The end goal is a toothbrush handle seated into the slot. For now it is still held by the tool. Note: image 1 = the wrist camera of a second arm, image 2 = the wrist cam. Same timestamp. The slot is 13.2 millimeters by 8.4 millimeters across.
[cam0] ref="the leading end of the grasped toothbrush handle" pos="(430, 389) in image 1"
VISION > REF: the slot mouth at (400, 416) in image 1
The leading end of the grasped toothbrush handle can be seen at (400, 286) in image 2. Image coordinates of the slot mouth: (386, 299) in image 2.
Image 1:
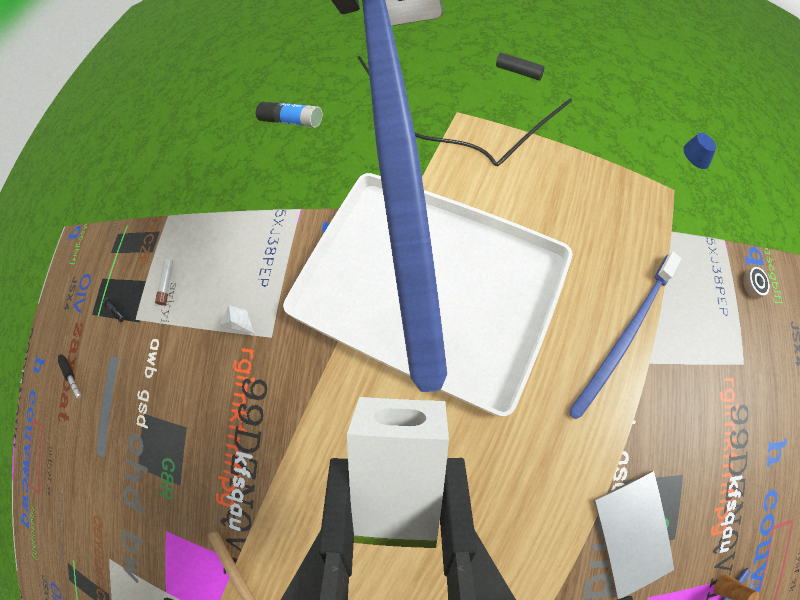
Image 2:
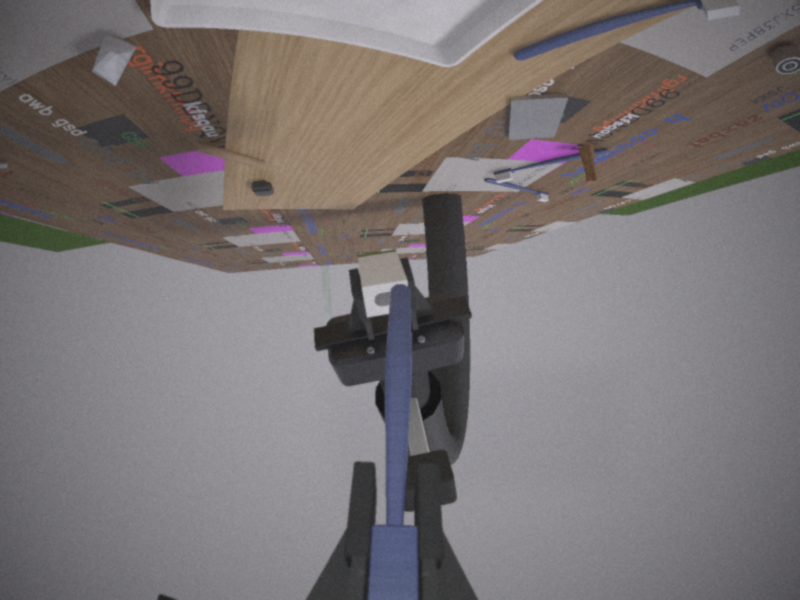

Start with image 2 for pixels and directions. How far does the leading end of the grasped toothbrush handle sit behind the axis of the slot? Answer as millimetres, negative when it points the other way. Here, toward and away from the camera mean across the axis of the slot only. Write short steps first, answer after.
Image 2: leading end at (400, 286), slot at (386, 299)
Image 1: leading end at (430, 389), slot at (400, 416)
Let g be the gap along the axis, d the offset away from image 2's camera, and s the offset to the right in image 2
s ≈ 8.6 mm
In image 2 it looks -4.4 mm out along the axis: 0.53 g + 0.85 d - 0.03 s = -4.4
In image 1 it looks 7.6 mm out along the axis: 0.86 g - 0.51 d + 0.04 s = 7.6
Solving: g = 4.0 mm, d = -7.4 mm
Answer: -7.4
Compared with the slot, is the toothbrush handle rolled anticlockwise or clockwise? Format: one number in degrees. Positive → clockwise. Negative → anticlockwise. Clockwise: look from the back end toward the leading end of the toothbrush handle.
+7
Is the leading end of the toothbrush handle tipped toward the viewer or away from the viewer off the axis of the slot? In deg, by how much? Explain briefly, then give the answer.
Leading end at (400, 286)
50 mm back along its center line: (399, 348)
If it were straight, that would be at (420, 348)
The difference has a component of 4.6 px toward the viewer
At about 1.92 px/mm, that's 4.6 / 1.92 = 2.4 mm
Its back end leans asin(2.4 / 50) = 3° that way, so its leading end points away from the viewer
Answer: away, 3 degrees
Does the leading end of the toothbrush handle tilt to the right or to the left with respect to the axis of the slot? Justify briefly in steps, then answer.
Leading end at (400, 286)
50 mm back along its center line: (399, 348)
If it were straight, that would be at (420, 348)
The difference has a component of 20.5 px to the left
At about 2.52 px/mm, that's 20.5 / 2.52 = 8.1 mm
Its back end leans asin(8.1 / 50) = 9° that way, so its leading end points to the right
Answer: right
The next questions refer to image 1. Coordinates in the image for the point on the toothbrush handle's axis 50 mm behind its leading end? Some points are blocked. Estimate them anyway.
(404, 197)
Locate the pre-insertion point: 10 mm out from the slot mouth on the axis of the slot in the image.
(401, 381)
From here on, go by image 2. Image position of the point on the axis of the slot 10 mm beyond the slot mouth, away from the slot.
(389, 309)
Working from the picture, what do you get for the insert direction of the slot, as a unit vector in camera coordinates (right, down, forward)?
[-0.16, -0.52, 0.84]
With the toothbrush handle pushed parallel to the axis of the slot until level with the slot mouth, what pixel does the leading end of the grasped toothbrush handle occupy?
(399, 282)
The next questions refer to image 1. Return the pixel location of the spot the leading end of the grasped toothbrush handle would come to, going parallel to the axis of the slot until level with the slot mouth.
(429, 402)
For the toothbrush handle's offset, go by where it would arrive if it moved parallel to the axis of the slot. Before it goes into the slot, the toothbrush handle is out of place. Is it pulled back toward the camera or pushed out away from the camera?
Pushed out
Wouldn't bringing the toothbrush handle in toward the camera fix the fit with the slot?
Yes
